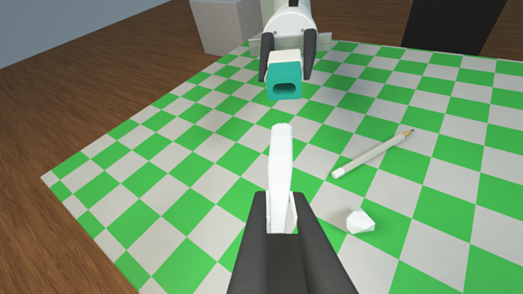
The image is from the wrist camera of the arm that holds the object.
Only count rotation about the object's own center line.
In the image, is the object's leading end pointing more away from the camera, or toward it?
Away
